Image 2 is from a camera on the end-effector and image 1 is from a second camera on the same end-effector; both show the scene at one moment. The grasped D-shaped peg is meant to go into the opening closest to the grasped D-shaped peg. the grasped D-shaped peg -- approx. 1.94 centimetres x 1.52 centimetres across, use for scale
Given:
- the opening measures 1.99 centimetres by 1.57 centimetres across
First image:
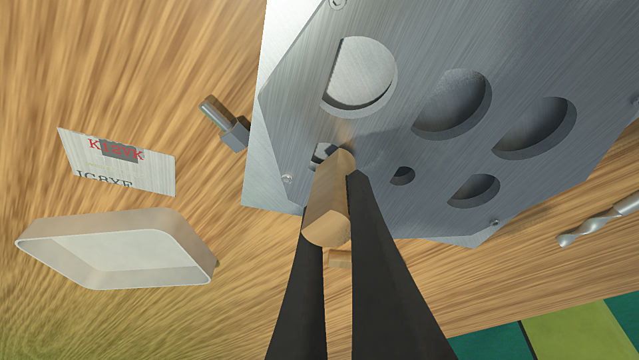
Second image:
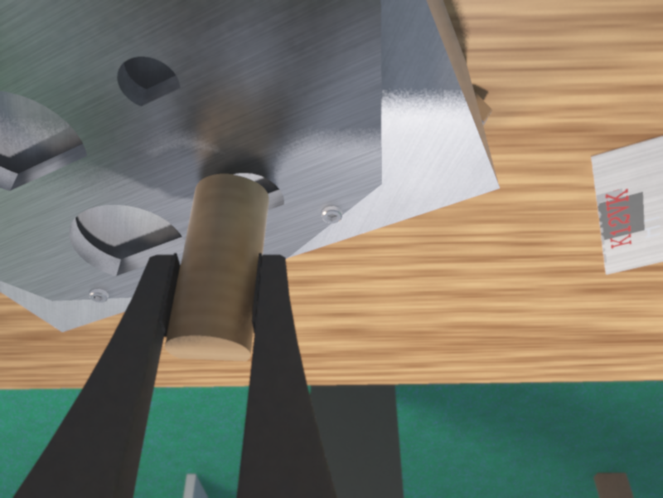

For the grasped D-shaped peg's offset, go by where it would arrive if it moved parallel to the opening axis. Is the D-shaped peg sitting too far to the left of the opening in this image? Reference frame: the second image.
Yes
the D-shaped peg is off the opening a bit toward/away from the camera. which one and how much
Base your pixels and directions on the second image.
toward, 4.1 mm
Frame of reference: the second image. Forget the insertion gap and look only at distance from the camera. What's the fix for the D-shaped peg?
Move it away from the camera.
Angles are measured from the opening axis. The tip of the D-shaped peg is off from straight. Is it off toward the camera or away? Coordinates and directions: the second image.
toward
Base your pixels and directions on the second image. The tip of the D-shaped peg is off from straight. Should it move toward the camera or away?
away
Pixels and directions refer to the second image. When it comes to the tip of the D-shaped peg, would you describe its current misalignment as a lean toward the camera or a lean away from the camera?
Toward
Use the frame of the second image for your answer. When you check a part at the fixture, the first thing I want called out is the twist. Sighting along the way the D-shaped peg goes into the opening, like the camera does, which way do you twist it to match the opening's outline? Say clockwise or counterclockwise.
counterclockwise
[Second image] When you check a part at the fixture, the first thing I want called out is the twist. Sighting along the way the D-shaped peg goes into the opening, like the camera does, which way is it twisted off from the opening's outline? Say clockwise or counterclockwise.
clockwise
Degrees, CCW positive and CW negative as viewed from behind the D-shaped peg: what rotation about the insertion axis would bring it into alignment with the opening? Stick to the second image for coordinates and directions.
26°
